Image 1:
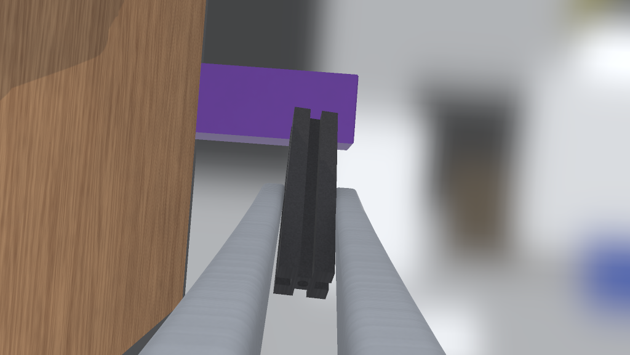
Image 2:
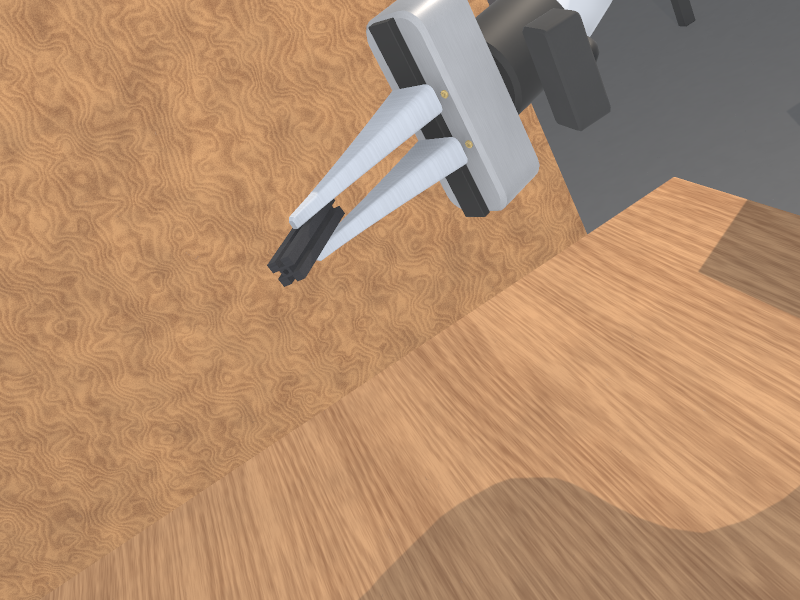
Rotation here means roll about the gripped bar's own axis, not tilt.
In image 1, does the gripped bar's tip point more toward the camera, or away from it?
Away
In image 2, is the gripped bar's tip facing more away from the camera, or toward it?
Toward
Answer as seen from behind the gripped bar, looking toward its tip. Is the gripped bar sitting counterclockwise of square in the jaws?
No
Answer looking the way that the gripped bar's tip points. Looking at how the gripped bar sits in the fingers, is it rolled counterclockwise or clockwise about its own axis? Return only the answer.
Clockwise
